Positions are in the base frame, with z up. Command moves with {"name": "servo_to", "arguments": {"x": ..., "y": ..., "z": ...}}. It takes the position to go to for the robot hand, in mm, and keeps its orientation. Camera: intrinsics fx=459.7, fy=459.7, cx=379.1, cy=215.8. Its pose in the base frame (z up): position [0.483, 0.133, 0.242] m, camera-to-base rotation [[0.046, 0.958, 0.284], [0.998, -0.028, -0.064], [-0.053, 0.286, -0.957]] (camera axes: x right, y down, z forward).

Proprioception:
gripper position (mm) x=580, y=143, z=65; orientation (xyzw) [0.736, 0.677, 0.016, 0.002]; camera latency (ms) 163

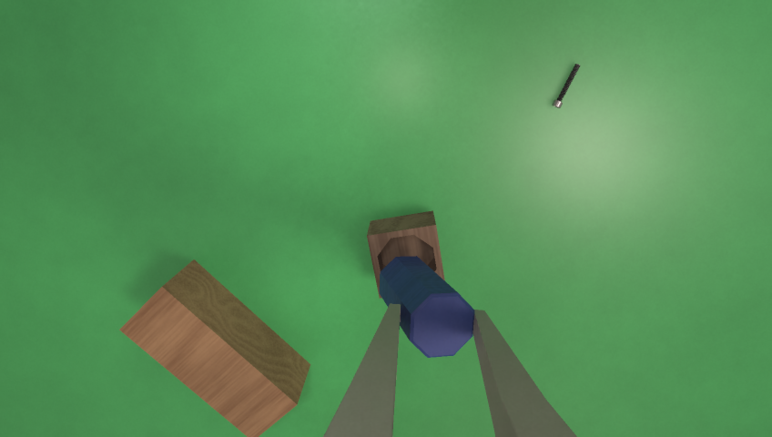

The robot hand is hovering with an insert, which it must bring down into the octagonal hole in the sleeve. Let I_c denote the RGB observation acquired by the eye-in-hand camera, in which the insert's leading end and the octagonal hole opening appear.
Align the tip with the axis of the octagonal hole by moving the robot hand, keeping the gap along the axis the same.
{"name": "servo_to", "arguments": {"x": 572, "y": 144, "z": 65}}
